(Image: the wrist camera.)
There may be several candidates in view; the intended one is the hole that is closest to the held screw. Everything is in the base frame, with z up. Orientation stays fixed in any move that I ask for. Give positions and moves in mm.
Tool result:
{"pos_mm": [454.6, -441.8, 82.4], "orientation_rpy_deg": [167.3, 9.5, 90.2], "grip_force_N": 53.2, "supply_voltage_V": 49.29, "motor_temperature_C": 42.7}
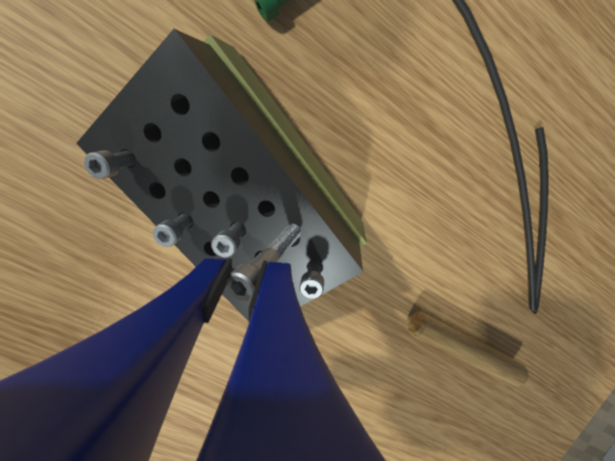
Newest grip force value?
53.2 N
